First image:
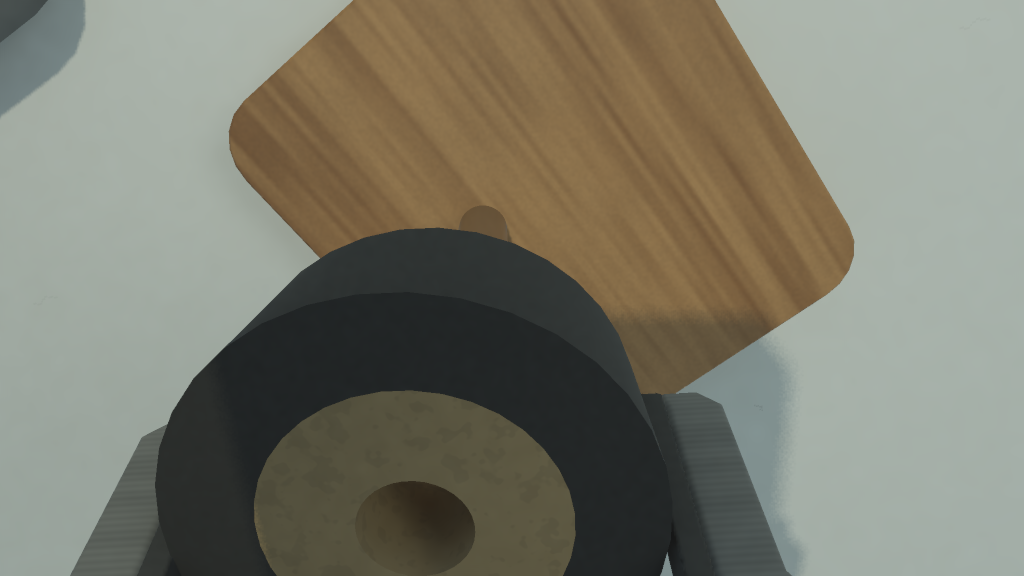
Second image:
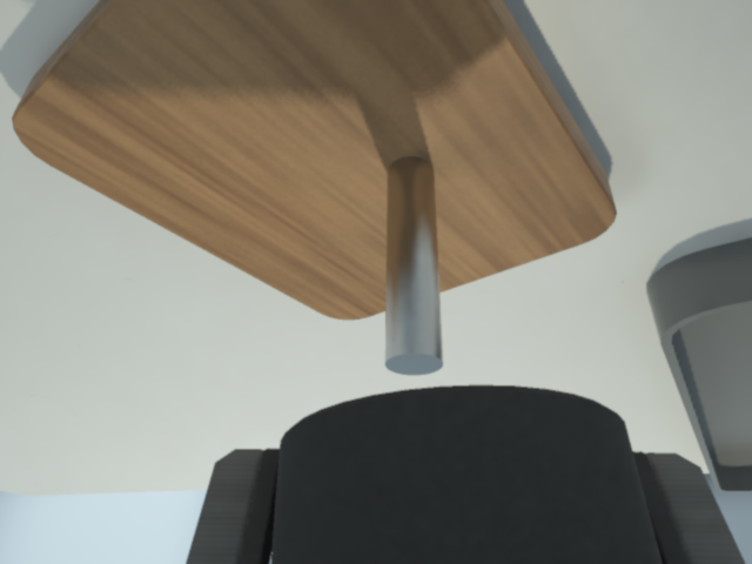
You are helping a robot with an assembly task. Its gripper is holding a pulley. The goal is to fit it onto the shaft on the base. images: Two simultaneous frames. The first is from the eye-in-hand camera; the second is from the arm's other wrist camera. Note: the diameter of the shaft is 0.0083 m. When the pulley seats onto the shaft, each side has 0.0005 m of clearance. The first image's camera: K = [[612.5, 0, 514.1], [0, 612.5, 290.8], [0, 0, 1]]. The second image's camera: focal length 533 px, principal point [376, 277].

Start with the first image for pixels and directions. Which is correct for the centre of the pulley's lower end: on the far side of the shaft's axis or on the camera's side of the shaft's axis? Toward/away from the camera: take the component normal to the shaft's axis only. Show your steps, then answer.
The first image: leading end at [441, 412], shaft at [477, 310]
The second image: leading end at [447, 440], shaft at [414, 364]
Let g be the gap along the axis, d the offset away from the first image's camera, and s the offset to the right in the first image
s ≈ -2.6 mm
In the first image it looks 10.7 mm out along the axis: 0.39 g + 0.92 d + 0.04 s = 10.7
In the second image it looks 8.9 mm out along the axis: 0.93 g - 0.37 d - 0.07 s = 8.9
Solving: g = 12.0 mm, d = 6.6 mm
So: far side
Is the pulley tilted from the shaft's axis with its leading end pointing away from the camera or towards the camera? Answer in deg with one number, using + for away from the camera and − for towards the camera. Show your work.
Leading end at [441, 412]
10 mm back along its center line: [427, 474]
If it were straight, that would be at [431, 474]
The difference has a component of 0.7 px away from the camera
At about 9.4 px/mm, that's 0.7 / 9.4 = 0.1 mm
Its back end leans asin(0.1 / 10) = 1° that way, so its leading end points towards the camera
So: -1
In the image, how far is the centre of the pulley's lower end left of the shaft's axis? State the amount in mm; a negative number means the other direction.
2.6
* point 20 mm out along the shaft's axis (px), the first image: [470, 400]
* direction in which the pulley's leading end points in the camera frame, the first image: [0.01, -0.36, 0.93]
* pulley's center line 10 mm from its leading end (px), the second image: [455, 531]
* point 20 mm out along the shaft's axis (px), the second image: [416, 518]
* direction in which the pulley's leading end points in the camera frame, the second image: [-0.02, -0.85, 0.52]
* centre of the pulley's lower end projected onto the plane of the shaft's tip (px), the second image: [443, 347]
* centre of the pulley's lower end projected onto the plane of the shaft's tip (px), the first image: [449, 358]
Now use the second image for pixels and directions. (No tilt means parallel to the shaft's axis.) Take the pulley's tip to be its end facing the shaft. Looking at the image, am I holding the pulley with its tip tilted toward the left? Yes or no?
Yes
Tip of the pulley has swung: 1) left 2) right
1
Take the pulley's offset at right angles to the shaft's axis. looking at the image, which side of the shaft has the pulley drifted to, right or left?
right
